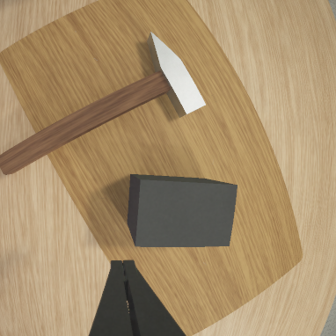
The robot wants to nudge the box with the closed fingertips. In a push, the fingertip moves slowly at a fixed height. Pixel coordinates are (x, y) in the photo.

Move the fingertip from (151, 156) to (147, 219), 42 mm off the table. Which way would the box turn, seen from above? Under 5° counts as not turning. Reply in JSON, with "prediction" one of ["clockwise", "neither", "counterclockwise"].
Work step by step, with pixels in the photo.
In the photo, it goes mostly down.
The center of mass is at (176, 207).
The push's line passes left of the center of mass.
Pushing down, left of the center of mass, turns it counterclockwise.
Answer: {"prediction": "counterclockwise"}
